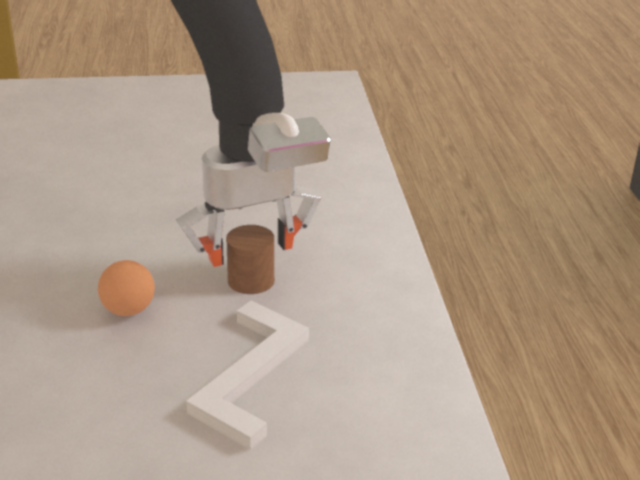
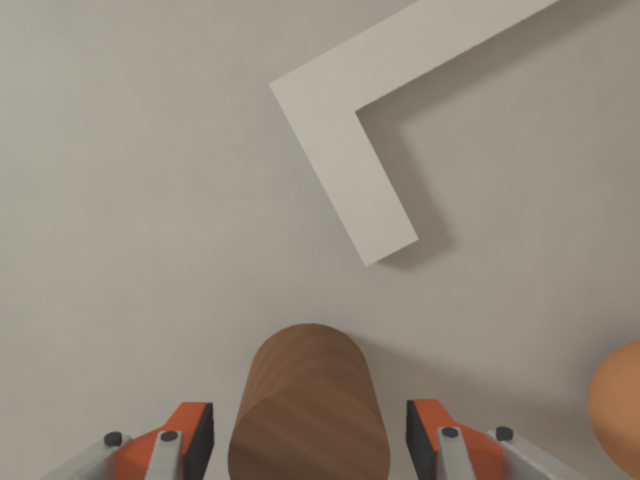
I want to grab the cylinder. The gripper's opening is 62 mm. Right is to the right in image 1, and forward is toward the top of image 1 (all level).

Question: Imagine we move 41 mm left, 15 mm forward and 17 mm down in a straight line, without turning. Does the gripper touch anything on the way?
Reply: Yes
